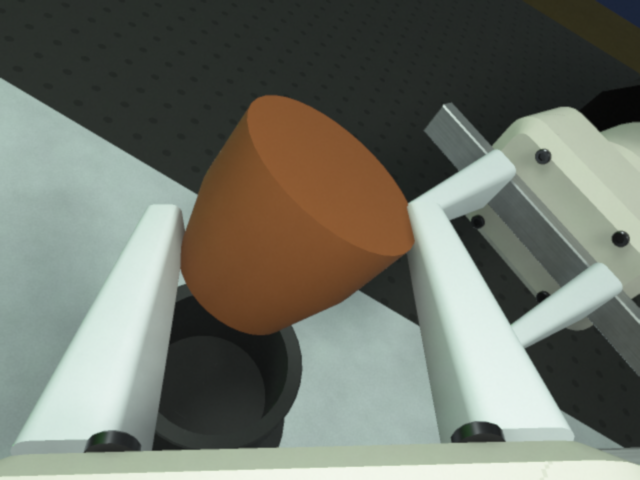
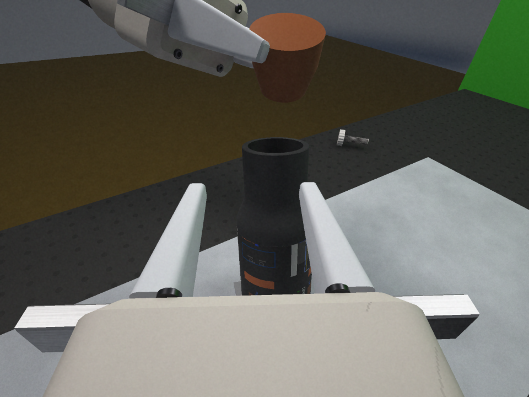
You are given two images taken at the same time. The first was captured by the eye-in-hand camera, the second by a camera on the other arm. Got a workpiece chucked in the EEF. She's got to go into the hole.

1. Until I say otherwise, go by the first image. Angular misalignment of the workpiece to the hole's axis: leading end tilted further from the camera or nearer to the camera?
nearer
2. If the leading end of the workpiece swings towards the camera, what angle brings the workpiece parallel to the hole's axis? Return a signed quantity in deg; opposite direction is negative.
-24
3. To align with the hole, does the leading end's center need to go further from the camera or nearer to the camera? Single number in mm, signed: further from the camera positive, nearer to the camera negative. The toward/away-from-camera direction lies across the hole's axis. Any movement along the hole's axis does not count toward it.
-5.0
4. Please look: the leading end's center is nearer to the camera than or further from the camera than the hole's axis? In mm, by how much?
5.0 mm further
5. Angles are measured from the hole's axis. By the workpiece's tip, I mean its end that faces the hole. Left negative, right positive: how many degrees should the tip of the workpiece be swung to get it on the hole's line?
19°
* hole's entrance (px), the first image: [216, 359]
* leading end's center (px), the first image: [238, 278]
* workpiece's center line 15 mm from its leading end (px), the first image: [285, 227]
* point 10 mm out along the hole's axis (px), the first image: [221, 344]
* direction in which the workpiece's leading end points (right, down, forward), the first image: [-0.61, 0.62, 0.49]
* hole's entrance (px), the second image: [275, 145]
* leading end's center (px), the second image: [283, 88]
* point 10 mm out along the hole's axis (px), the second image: [275, 127]
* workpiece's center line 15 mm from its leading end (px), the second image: [285, 60]
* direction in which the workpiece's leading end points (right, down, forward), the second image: [-0.01, 0.56, 0.83]
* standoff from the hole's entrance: 31.6 mm
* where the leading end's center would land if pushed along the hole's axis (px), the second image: [282, 146]
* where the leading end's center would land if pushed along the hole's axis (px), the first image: [218, 338]
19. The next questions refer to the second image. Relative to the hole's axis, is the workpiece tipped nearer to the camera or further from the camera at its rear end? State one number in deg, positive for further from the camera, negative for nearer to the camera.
-30
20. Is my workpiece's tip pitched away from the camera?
Yes.
